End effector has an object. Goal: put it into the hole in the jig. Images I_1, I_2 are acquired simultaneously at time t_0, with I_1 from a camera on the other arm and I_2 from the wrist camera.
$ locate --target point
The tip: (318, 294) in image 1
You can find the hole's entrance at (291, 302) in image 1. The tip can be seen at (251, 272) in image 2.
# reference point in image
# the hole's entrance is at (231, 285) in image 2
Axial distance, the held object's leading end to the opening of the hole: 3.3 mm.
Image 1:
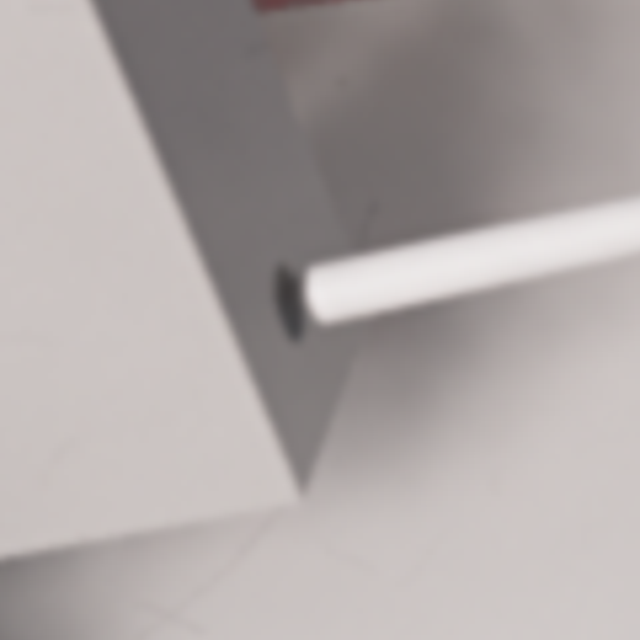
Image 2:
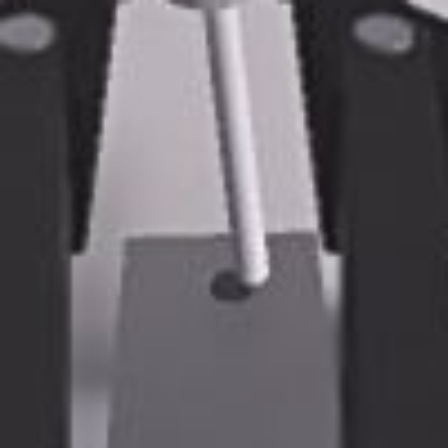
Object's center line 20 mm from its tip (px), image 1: (579, 237)
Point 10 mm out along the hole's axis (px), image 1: (418, 279)
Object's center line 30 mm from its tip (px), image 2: (227, 70)
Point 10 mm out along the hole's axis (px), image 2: (229, 220)
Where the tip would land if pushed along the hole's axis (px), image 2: (252, 294)
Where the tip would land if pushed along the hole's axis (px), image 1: (275, 302)
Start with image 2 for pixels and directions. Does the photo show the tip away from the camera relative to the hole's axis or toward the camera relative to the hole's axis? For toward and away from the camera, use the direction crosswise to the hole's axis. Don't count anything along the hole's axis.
Toward
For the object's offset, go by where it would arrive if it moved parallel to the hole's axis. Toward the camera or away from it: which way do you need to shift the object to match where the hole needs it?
Away
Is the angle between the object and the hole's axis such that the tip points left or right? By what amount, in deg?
Right, 4 deg
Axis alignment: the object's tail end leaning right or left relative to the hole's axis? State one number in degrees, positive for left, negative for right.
4
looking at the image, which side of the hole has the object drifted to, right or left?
right
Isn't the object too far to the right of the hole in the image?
Yes
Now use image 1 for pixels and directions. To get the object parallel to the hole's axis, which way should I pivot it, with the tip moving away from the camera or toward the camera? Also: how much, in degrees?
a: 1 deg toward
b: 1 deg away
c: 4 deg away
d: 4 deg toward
c
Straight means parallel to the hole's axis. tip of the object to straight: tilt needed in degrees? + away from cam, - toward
+4°
